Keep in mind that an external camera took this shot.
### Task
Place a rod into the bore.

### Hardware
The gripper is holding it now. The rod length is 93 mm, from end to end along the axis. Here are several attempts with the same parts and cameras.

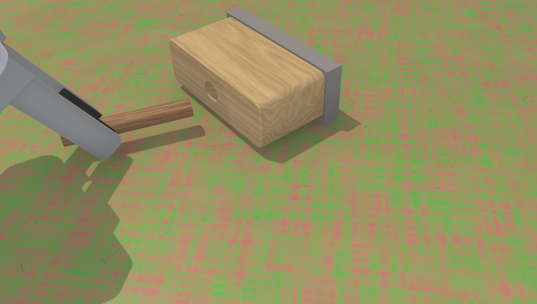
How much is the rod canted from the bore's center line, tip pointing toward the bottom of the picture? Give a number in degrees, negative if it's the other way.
11
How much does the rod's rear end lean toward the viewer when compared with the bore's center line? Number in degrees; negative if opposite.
-15
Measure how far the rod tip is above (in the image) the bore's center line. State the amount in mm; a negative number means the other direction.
-4.3
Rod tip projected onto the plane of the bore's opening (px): (211, 97)
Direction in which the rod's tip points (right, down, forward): [0.94, -0.25, 0.23]
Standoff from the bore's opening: 18.7 mm

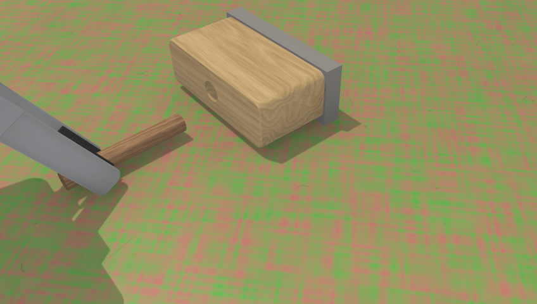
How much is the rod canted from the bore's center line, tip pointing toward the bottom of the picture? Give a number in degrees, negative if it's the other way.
-1
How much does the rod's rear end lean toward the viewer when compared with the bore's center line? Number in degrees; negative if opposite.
2
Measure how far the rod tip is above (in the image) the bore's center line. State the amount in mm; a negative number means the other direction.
-11.6
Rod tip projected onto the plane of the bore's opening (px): (213, 107)
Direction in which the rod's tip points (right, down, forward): [0.75, -0.44, 0.48]
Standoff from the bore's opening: 29.2 mm

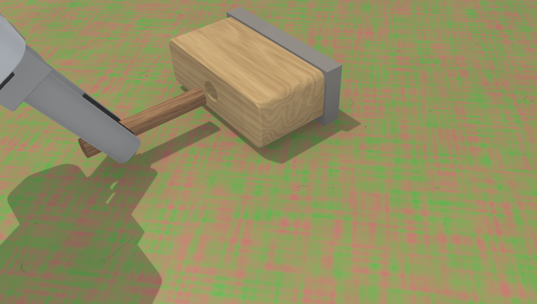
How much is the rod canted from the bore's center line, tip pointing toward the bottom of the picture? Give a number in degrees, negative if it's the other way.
0
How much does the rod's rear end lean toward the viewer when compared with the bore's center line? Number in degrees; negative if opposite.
0
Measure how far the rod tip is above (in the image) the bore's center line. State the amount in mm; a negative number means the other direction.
0.0
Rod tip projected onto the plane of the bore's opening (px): (211, 91)
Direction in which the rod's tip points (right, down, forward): [0.78, -0.42, 0.46]
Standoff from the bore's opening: 8.9 mm

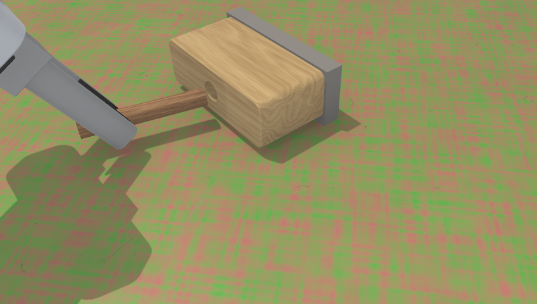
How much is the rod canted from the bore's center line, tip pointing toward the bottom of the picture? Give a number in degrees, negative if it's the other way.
9
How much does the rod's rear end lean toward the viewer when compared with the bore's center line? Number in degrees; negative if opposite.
-13
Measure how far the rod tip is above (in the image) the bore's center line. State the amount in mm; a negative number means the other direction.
-1.5
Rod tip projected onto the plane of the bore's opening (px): (211, 93)
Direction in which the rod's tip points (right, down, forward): [0.92, -0.28, 0.26]
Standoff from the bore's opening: 6.0 mm

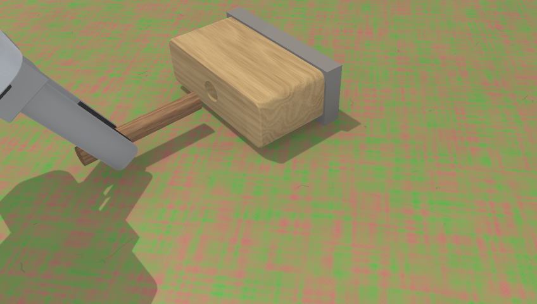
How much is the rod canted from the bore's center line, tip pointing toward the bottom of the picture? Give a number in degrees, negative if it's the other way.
-1
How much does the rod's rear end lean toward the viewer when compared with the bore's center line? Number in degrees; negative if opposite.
1
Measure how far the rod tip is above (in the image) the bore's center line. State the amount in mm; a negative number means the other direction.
-1.9
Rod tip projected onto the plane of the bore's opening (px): (211, 93)
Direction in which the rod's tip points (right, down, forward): [0.76, -0.44, 0.47]
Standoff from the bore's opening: 13.1 mm

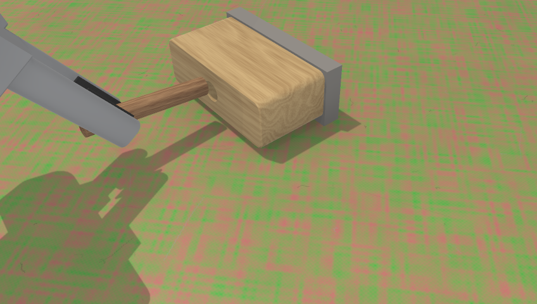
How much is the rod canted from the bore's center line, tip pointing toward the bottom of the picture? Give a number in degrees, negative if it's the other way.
4
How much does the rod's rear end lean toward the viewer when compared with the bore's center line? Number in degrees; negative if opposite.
6
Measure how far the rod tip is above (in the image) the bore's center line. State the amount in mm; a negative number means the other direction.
6.1
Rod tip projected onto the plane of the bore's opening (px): (210, 82)
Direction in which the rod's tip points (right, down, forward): [0.75, -0.35, 0.55]
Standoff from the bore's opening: 6.2 mm

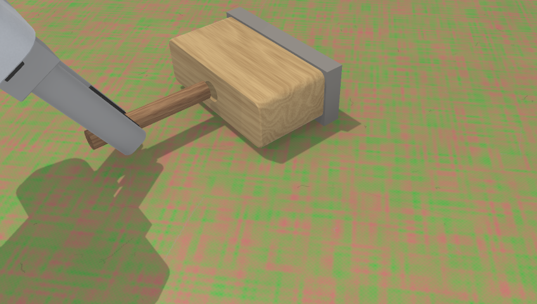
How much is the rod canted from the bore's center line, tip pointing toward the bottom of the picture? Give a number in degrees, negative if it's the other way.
0
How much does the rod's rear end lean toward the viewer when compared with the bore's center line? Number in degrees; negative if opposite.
0
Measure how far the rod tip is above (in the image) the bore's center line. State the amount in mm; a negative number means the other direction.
2.8
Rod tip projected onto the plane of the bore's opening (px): (208, 88)
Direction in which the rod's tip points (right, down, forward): [0.78, -0.42, 0.47]
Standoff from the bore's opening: 2.9 mm

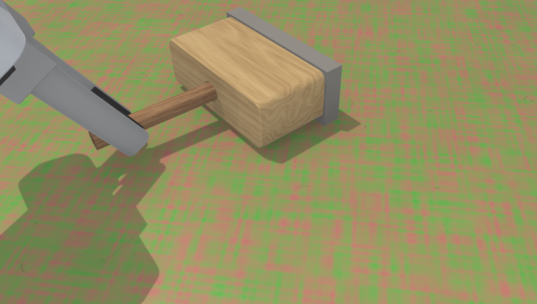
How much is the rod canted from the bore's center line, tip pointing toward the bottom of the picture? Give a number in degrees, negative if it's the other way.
1
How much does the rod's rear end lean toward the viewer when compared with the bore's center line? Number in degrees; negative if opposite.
-4
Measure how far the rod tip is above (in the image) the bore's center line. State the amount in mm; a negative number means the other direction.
0.1
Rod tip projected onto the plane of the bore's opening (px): (213, 90)
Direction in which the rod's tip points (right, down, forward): [0.82, -0.41, 0.40]
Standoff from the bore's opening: 0.7 mm
